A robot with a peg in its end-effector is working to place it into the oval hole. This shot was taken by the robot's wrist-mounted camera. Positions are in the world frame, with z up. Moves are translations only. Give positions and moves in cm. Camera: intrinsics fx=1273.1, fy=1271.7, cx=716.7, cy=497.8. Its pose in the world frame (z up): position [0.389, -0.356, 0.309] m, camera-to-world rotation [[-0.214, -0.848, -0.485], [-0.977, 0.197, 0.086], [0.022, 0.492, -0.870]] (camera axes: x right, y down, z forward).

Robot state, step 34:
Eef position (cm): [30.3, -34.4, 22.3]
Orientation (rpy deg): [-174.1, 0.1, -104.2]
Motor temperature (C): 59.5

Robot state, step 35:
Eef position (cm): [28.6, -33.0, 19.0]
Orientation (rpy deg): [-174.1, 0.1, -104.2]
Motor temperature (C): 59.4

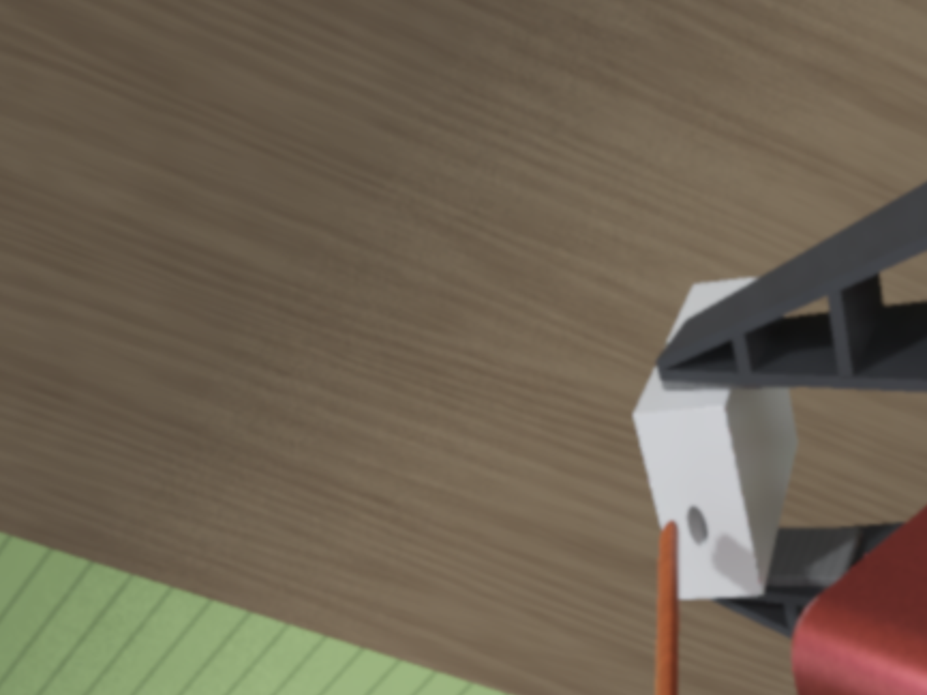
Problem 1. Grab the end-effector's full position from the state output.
[28.6, -33.0, 19.0]
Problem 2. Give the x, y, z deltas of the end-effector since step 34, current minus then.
[-1.7, 1.4, -3.3]
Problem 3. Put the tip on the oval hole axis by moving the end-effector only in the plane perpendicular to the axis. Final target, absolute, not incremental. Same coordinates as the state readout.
[28.4, -33.3, 19.1]
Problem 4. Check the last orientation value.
[-174.1, 0.1, -104.2]
